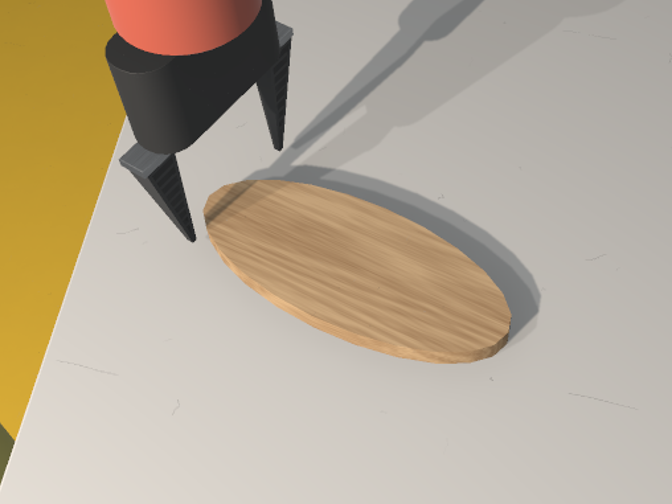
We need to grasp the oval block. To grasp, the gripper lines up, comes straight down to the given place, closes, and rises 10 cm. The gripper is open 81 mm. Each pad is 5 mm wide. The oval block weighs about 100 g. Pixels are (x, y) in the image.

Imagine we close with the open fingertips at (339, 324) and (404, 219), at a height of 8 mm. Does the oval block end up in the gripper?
No.
